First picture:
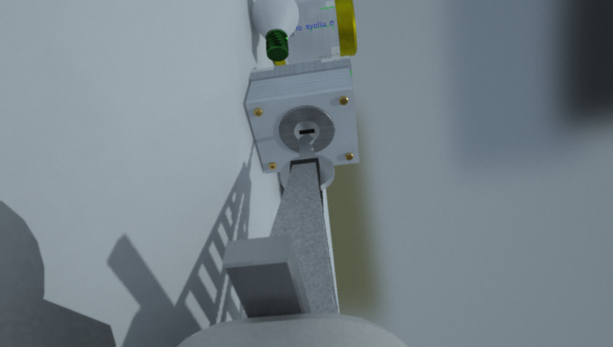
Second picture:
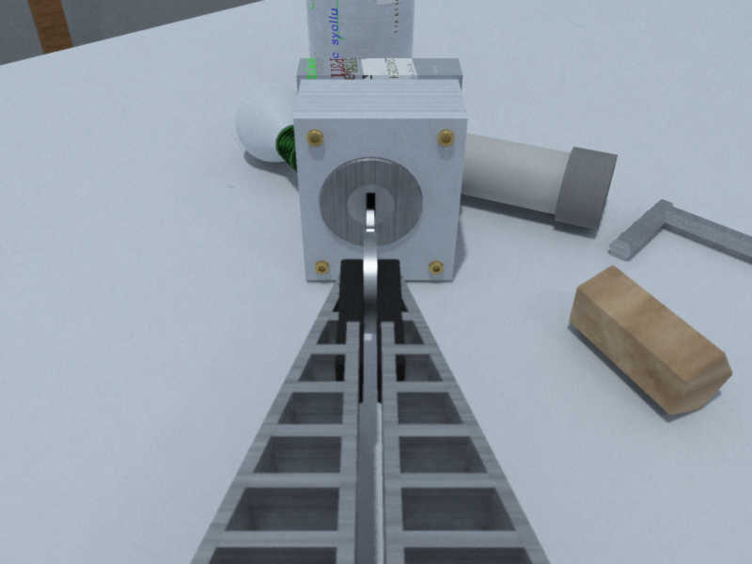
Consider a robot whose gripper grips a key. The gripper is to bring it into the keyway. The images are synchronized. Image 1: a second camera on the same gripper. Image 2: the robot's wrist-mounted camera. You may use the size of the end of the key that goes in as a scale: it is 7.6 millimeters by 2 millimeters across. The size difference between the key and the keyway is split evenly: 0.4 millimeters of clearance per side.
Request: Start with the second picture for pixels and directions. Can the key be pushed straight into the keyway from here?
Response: Yes. It's lined up and straight, so guide it straight in.
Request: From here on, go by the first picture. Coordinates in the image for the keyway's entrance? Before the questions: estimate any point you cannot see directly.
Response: (306, 131)
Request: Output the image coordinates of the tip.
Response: (306, 135)
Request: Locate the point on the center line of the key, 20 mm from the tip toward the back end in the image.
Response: (307, 158)
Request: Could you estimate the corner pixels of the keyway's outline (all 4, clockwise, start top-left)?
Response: (298, 130), (314, 128), (315, 132), (299, 134)
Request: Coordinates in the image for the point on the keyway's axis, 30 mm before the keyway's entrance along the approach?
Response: (307, 166)
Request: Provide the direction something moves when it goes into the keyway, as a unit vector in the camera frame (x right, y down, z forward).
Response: [0.00, -0.63, 0.78]
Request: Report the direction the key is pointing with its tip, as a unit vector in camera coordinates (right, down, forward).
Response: [0.00, -0.63, 0.78]
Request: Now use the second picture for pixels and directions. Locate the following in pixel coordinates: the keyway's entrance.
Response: (370, 205)
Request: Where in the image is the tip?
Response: (370, 212)
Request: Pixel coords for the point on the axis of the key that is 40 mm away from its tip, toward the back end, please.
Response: (370, 304)
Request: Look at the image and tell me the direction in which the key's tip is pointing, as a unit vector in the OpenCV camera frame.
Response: [0.00, -0.63, 0.78]
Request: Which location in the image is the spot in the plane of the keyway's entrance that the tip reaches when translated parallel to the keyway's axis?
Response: (370, 205)
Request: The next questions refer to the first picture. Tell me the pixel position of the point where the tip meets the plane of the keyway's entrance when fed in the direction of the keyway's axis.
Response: (306, 131)
